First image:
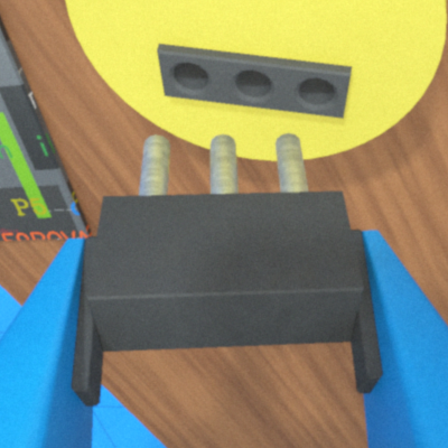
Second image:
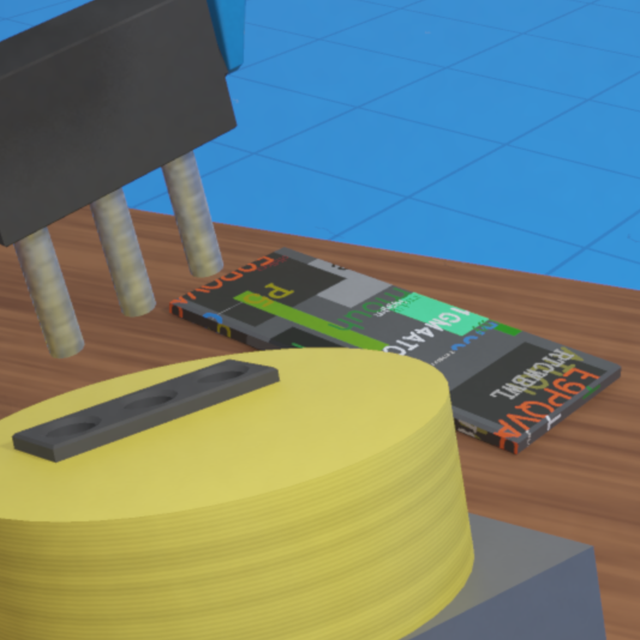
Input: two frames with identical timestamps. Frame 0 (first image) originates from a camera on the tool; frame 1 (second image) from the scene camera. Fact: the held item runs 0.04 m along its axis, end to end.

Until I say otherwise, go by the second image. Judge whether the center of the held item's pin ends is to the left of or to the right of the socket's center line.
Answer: Right

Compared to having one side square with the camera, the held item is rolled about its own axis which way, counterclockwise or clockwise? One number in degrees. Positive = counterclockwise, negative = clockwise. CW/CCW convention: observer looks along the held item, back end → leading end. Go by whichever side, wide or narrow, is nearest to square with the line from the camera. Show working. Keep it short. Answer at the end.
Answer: Across its leading end, its midline runs from (53, 356) to (218, 262)
Square to the camera, that would run from (38, 337) to (238, 278)
So it's rolled about 27° counterclockwise
So: 27

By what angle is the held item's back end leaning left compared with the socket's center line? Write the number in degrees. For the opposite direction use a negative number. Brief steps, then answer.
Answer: Leading end at (138, 307)
30 mm back along its center line: (79, 107)
If it were straight, that would be at (96, 90)
The difference has a component of 20.4 px left
At about 7.71 px/mm, that's 20.4 / 7.71 = 2.6 mm
Its back end leans asin(2.6 / 30) = 5° that way, so its leading end points right
So: 5

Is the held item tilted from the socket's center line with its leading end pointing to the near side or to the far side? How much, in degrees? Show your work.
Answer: If it were straight, the held item would be seen about 79° from end-on
It's seen about 63° from end-on
Its back end leans 79 - 63 = 16° to the near side, so its leading end points to the far side
So: Far side, 16°

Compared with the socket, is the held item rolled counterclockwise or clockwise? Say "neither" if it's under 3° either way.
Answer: neither

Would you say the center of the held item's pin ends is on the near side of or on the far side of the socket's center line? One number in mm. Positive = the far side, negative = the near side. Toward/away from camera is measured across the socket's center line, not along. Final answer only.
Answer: 5.3

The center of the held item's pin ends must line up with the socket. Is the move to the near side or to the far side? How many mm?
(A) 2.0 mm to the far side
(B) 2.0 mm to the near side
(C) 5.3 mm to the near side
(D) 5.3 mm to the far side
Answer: C

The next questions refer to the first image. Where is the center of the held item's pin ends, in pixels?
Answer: (223, 144)

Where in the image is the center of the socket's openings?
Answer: (252, 86)

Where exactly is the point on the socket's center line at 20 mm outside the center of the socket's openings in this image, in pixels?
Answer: (234, 169)

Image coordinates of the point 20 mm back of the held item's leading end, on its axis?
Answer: (225, 221)

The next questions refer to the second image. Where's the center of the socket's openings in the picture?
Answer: (147, 399)

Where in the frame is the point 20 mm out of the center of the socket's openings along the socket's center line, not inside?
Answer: (119, 254)

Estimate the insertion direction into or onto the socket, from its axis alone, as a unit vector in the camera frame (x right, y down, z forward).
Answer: [0.17, 0.97, 0.19]

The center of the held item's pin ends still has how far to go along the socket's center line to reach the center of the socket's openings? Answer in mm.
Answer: 11.4 mm

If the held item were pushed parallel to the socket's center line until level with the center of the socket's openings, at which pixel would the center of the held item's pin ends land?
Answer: (154, 387)

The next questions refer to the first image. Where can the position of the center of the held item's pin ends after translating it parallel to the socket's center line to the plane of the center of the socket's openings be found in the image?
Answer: (234, 100)

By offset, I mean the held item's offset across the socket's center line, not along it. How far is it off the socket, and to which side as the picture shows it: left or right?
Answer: 2.9 mm to the left

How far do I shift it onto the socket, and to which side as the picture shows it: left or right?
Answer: 2.9 mm to the right
